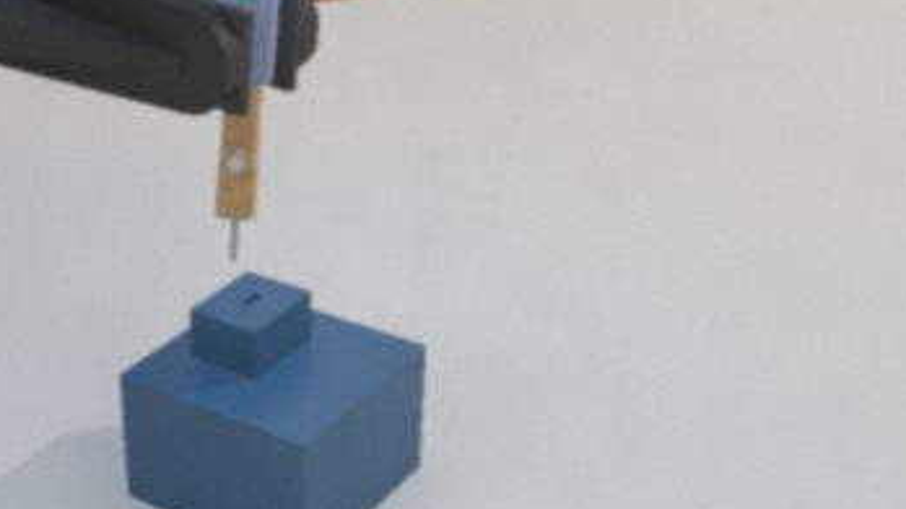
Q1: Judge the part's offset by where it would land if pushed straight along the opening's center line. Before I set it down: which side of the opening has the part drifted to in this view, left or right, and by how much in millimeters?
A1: Left, 2.8 millimeters

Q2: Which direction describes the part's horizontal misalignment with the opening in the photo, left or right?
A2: Left

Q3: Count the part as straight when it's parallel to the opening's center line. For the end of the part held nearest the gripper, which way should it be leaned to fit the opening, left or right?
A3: left

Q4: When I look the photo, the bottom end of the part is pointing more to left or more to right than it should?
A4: left

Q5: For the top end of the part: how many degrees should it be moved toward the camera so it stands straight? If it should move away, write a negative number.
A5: -2°

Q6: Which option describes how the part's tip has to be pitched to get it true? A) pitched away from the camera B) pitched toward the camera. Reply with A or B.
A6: B

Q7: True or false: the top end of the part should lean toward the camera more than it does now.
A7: False
